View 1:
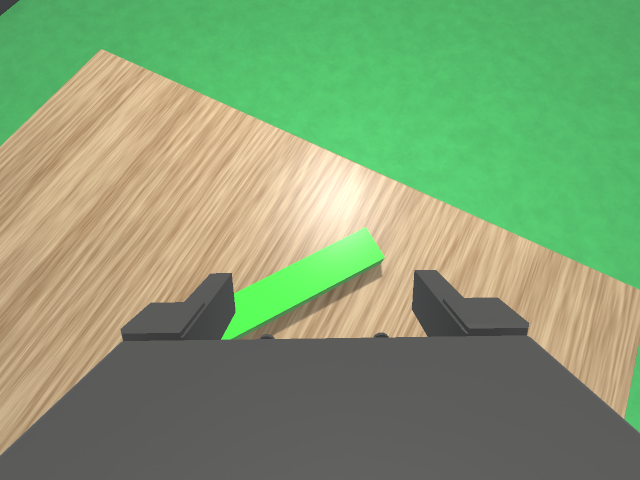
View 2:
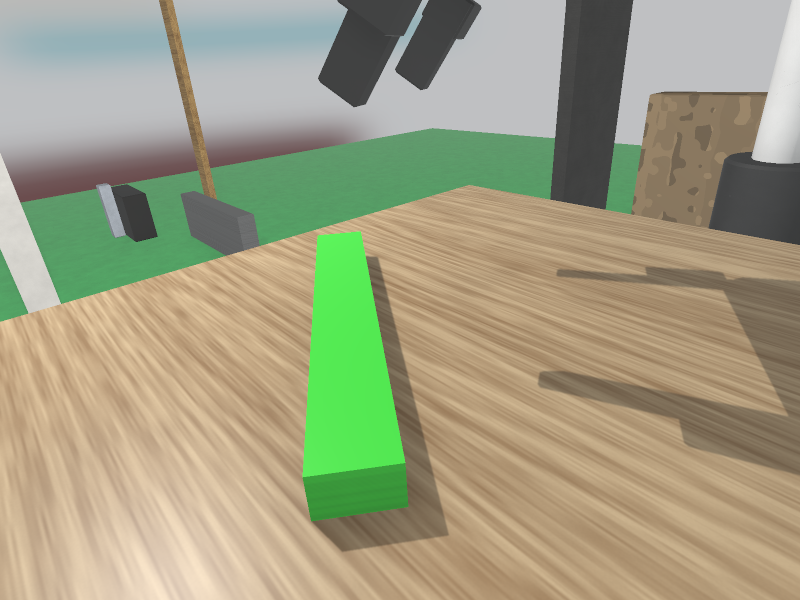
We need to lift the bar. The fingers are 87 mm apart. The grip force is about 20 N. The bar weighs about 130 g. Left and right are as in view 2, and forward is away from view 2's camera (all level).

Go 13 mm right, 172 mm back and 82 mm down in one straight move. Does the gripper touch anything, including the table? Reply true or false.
false
